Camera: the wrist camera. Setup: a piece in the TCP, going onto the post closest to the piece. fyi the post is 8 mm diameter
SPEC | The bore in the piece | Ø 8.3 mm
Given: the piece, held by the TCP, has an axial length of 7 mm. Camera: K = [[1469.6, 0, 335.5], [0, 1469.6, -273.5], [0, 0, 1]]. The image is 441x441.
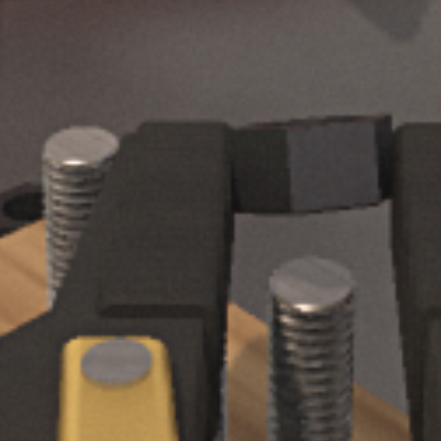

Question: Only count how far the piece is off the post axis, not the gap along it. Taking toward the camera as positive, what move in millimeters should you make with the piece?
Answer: -3 mm
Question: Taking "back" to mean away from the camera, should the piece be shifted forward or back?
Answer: back
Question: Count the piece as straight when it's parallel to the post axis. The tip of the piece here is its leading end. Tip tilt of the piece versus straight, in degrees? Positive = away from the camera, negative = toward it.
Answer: -25°
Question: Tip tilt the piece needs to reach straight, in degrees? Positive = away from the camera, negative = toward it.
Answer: +25°
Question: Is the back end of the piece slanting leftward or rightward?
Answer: It slants leftward.
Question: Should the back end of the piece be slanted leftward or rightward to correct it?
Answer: It should be slanted rightward.
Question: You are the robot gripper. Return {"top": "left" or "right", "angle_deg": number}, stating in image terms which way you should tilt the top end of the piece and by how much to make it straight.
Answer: {"top": "right", "angle_deg": 5}
